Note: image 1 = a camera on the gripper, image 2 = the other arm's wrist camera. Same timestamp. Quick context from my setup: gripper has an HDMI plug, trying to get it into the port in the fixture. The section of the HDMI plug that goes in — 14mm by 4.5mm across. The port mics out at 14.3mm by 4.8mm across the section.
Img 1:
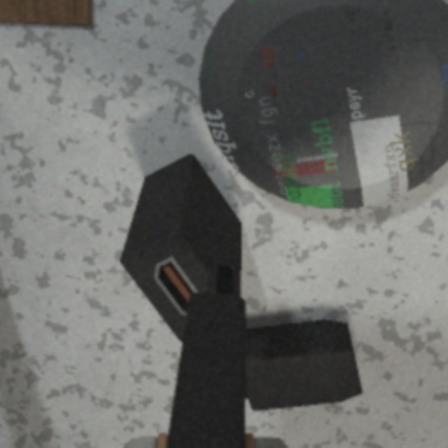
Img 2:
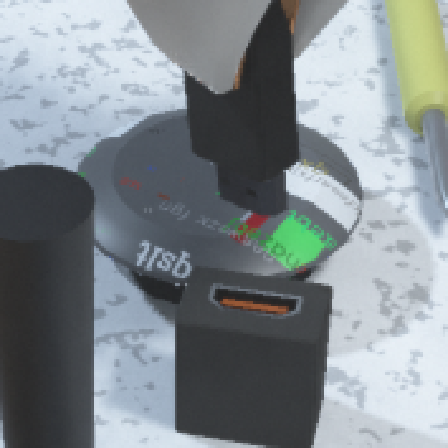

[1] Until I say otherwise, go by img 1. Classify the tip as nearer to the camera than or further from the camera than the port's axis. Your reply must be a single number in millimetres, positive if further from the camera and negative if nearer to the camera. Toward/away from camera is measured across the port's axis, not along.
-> -10.8
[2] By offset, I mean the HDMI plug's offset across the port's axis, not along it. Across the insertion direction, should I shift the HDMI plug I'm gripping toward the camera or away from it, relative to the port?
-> I should shift it away from the camera.
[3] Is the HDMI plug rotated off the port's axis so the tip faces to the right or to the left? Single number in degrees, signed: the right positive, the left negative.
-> 1
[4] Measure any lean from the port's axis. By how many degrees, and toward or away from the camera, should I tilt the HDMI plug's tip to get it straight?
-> 8 degrees, toward the camera.
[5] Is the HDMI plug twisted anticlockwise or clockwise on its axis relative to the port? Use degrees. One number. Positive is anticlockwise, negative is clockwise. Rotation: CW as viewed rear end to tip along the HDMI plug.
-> -33
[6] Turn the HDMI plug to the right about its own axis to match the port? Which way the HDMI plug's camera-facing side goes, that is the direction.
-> no
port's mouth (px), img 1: (180, 290)
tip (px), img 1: (220, 300)
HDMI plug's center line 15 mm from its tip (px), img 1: (214, 374)
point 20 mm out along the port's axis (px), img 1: (165, 389)
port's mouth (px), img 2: (254, 302)
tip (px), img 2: (249, 202)
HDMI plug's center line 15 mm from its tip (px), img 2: (242, 126)
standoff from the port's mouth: 11.2 mm
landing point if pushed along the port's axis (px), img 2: (247, 252)
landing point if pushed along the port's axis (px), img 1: (222, 252)
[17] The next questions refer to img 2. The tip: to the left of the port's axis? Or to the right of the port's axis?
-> left
